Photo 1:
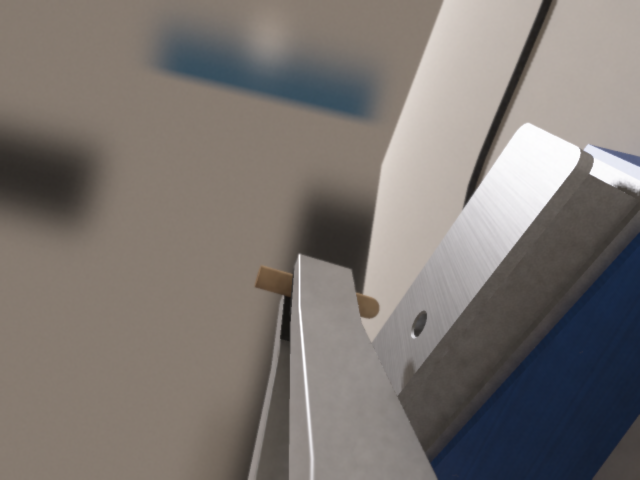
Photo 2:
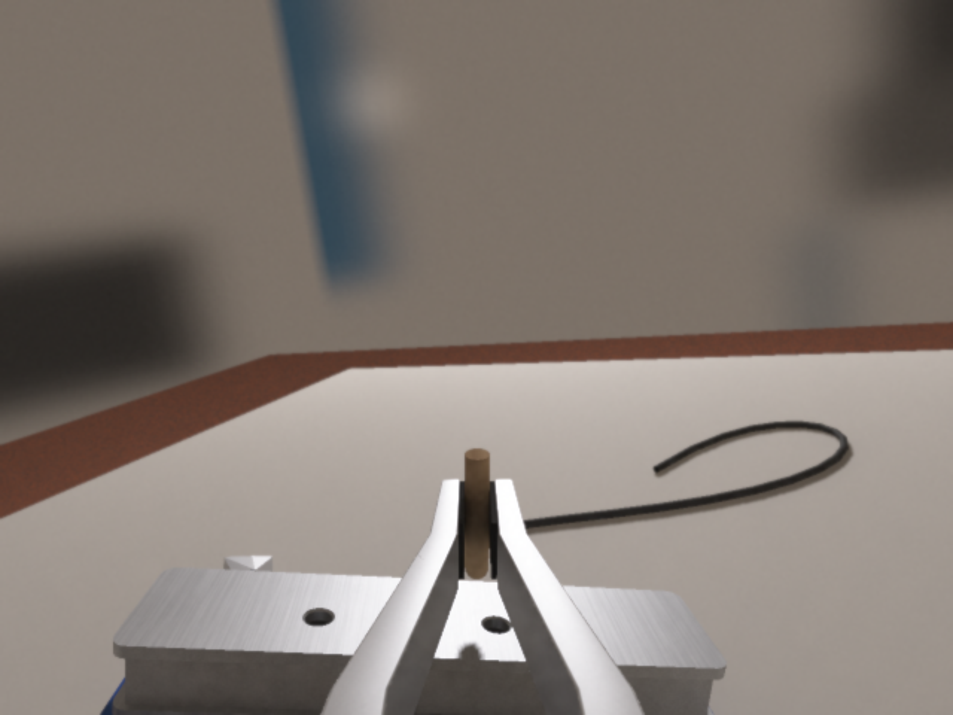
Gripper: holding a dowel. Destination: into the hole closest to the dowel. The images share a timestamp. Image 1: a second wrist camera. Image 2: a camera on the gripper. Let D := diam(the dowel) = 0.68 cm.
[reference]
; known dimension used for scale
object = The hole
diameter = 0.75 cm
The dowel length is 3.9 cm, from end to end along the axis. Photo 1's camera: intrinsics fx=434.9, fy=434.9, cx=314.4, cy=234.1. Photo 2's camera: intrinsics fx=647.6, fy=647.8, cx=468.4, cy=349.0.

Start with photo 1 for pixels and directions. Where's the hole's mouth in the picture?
(418, 324)
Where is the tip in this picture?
(378, 310)
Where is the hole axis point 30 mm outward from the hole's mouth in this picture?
(326, 280)
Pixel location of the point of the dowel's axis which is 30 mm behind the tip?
(286, 284)
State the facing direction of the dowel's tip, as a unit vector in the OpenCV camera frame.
[0.94, 0.29, 0.17]
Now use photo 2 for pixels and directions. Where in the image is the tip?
(476, 576)
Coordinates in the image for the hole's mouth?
(496, 624)
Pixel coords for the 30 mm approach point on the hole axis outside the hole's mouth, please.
(507, 523)
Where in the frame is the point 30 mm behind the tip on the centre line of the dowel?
(477, 483)
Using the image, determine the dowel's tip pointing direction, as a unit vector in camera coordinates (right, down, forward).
[0.00, 0.95, 0.30]
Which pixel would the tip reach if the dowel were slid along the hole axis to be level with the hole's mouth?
(473, 608)
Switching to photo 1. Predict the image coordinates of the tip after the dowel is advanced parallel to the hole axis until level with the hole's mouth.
(406, 323)
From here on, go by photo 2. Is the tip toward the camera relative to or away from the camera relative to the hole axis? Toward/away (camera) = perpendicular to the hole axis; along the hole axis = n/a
Away
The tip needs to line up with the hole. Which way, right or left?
Right
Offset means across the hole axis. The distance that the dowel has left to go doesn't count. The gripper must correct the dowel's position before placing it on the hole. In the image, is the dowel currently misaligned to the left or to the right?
To the left
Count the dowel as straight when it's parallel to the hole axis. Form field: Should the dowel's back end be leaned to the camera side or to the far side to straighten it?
The back end should be leaned 8.3° to the far side.
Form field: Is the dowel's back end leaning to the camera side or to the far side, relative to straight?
The back end leans 8.3° to the camera side.
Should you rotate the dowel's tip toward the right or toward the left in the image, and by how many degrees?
Toward the left, 4.7°
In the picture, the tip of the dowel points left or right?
right
